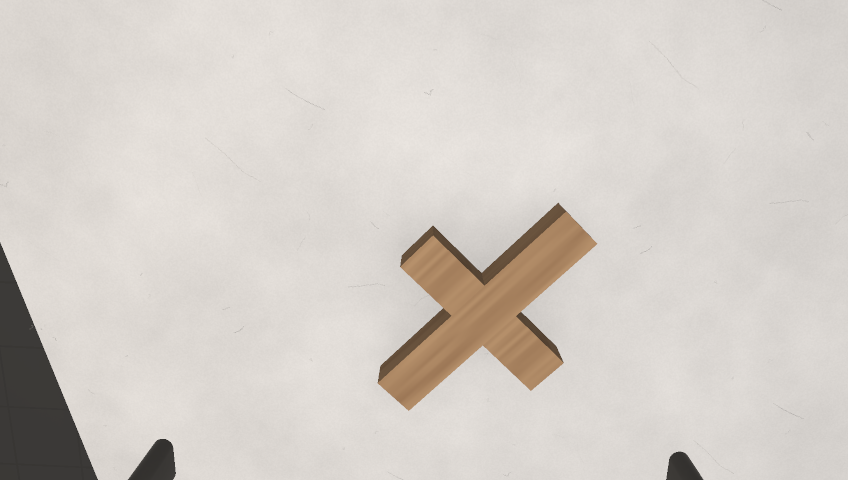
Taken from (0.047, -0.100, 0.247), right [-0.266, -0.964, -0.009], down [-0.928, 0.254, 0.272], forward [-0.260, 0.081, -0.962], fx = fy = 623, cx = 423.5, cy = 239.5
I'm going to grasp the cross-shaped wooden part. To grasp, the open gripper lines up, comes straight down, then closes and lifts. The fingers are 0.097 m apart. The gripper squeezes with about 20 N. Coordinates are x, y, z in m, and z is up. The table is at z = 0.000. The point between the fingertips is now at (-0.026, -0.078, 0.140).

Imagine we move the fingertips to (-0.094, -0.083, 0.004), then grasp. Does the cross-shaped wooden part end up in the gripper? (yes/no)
no

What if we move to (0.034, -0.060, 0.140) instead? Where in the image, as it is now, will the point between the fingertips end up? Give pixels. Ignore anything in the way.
(228, 201)

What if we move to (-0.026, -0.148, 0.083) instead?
(669, 280)
